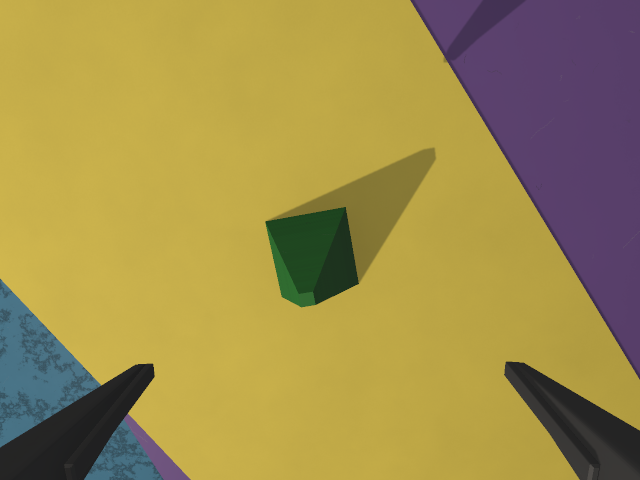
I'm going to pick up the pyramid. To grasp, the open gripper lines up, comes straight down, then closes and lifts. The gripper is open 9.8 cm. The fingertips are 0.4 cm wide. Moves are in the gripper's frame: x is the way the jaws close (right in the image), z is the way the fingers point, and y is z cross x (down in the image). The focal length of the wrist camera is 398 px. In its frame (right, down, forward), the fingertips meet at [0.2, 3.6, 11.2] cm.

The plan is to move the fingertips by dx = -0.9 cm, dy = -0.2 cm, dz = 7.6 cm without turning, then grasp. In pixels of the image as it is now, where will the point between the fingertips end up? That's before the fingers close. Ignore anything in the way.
[307, 274]

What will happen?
It's held firmly, and lifts cleanly.

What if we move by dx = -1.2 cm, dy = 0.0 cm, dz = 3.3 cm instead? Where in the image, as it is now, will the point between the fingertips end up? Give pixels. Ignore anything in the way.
[293, 318]

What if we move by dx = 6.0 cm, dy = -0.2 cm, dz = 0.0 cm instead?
[545, 359]

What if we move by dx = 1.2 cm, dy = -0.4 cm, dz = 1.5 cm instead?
[365, 330]

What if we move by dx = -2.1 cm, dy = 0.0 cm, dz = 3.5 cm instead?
[271, 316]

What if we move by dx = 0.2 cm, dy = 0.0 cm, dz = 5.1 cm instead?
[332, 299]

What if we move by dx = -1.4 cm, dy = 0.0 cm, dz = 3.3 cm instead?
[287, 318]

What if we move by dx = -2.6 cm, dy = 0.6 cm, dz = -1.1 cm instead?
[228, 415]

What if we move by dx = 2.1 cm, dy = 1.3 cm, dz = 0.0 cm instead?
[400, 407]
